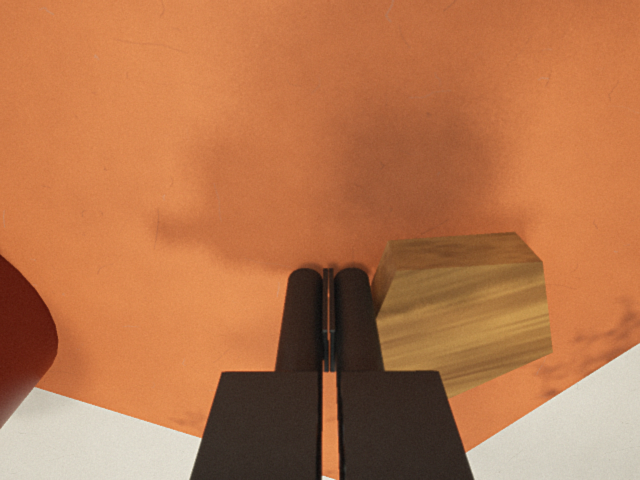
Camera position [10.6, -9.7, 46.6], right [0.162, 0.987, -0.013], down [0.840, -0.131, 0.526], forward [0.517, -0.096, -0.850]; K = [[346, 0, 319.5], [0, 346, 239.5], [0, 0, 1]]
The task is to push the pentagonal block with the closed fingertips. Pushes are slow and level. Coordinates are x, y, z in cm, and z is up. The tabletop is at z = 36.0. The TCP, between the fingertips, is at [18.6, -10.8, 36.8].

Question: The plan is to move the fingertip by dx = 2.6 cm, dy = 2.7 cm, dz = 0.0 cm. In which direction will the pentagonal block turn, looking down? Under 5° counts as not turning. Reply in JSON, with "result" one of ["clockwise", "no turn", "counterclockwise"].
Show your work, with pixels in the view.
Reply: The push goes from [328, 287] to [405, 329].
In the view, it goes mostly right.
The center of mass is at [449, 317].
The push's line passes below the center of mass.
Pushing right, below the center of mass, turns it counterclockwise.
Answer: {"result": "counterclockwise"}

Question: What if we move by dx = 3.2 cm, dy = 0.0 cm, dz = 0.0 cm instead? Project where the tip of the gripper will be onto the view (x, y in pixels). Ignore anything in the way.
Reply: [339, 346]

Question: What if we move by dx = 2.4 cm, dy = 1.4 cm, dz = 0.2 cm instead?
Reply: [373, 333]

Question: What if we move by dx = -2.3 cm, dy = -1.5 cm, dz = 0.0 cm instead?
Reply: [273, 241]
